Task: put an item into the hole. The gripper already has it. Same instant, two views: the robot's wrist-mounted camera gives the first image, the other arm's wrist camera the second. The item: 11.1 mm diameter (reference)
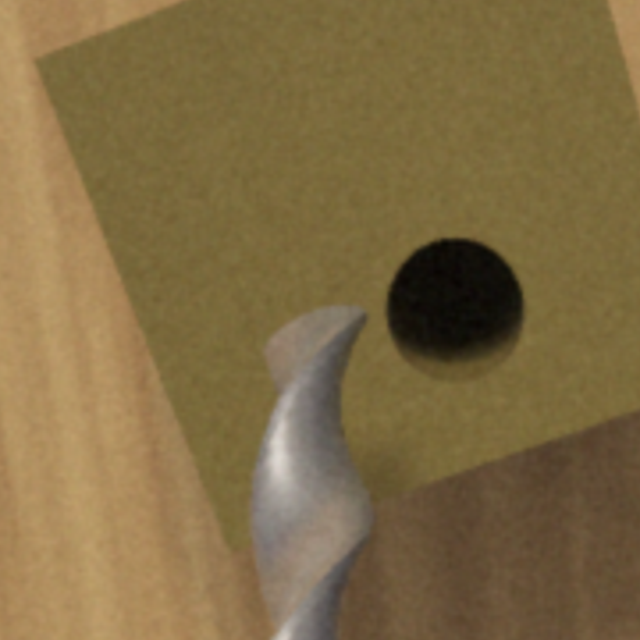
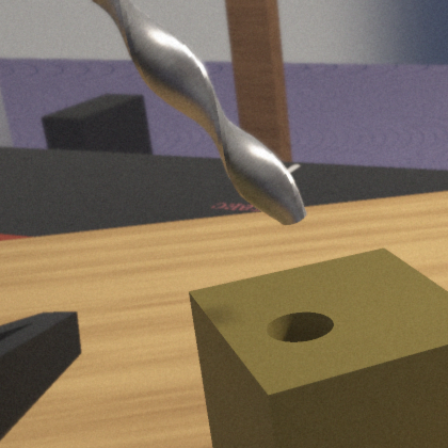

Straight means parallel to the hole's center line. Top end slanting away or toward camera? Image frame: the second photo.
toward
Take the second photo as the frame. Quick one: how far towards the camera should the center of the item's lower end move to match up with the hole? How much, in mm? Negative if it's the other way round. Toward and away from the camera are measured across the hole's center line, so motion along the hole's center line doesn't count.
+13.1
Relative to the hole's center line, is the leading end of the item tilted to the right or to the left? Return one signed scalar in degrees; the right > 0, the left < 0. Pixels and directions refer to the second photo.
+33
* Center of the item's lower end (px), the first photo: (315, 334)
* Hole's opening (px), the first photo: (455, 311)
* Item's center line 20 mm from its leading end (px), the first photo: (313, 490)
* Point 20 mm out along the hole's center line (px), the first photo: (454, 343)
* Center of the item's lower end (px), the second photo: (293, 217)
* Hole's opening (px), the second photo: (300, 326)
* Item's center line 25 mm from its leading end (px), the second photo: (217, 125)
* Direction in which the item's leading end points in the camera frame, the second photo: [0.56, 0.70, 0.44]
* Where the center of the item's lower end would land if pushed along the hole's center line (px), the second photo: (301, 301)
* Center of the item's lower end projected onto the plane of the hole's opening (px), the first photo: (328, 303)
